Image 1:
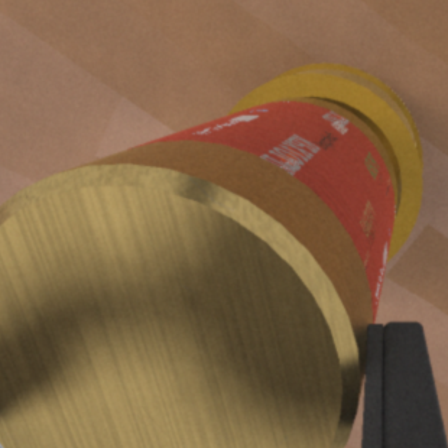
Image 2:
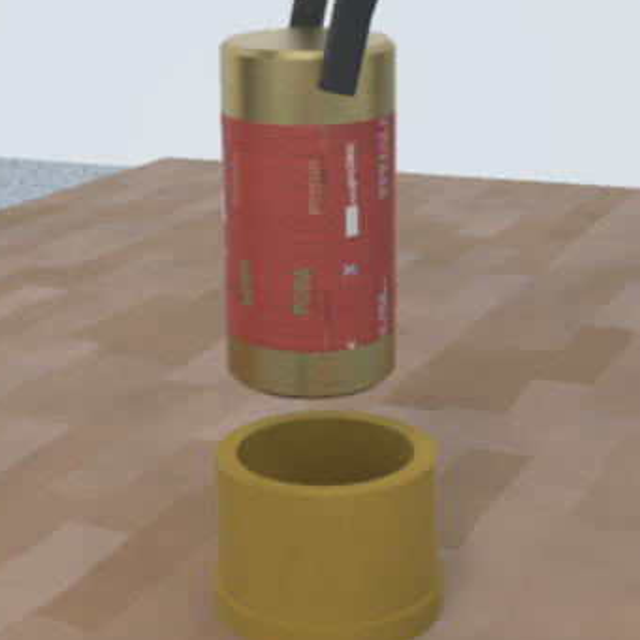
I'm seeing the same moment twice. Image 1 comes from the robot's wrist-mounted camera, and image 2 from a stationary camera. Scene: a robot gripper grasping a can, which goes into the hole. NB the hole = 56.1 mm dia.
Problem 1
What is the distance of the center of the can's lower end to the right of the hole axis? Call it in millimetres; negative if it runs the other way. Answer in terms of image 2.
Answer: -3.8
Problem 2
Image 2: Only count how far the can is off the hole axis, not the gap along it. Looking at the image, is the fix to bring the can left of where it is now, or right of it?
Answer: The fix is to bring it right.
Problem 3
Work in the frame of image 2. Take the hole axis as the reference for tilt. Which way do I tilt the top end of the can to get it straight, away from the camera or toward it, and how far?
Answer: Away from the camera, 3.0 degrees
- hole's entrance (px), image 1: [315, 186]
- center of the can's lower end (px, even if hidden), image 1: [305, 193]
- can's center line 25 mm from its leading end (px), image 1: [286, 216]
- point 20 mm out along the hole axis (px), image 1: [307, 201]
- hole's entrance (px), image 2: [325, 449]
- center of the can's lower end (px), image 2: [311, 368]
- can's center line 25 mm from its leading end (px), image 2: [310, 292]
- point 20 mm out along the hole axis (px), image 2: [323, 389]
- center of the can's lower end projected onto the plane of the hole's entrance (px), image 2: [312, 450]
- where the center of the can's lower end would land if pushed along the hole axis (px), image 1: [316, 175]
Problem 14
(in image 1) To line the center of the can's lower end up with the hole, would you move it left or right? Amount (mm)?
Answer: left, 0.5 mm
